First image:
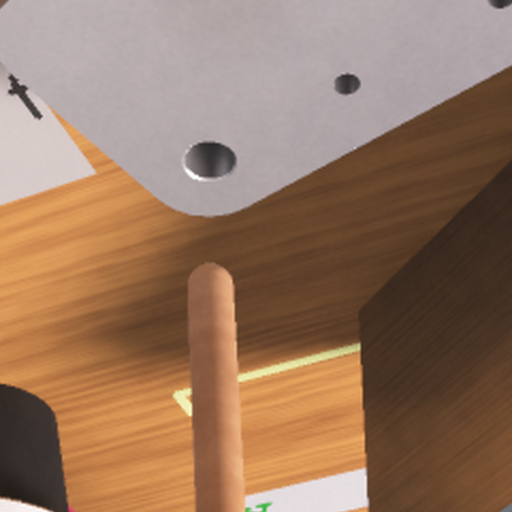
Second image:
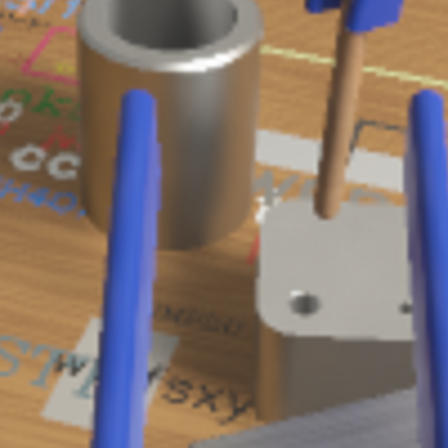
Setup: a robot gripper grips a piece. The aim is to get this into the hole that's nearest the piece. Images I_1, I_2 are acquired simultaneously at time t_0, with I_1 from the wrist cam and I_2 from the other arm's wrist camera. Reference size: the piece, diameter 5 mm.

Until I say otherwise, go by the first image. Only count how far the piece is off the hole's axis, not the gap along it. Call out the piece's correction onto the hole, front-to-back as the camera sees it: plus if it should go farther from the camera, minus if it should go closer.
+3.8 mm
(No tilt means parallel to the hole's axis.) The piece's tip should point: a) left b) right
b
